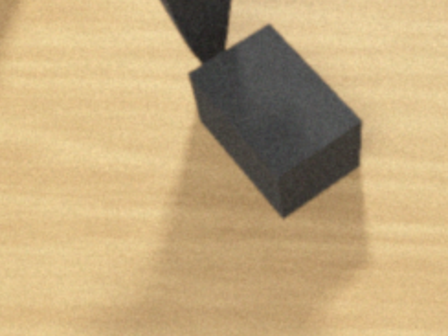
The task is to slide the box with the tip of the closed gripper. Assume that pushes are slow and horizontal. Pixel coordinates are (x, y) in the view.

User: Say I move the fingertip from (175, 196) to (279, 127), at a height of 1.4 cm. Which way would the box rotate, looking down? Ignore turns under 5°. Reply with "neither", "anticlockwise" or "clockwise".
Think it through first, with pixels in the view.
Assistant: In the view, it goes mostly right.
The center of mass is at (276, 120). Projected to the push's height, it's at (277, 129).
The push's line passes through the center of mass.
Pushing right, through the center of mass, slides it with almost no turn.
Answer: neither
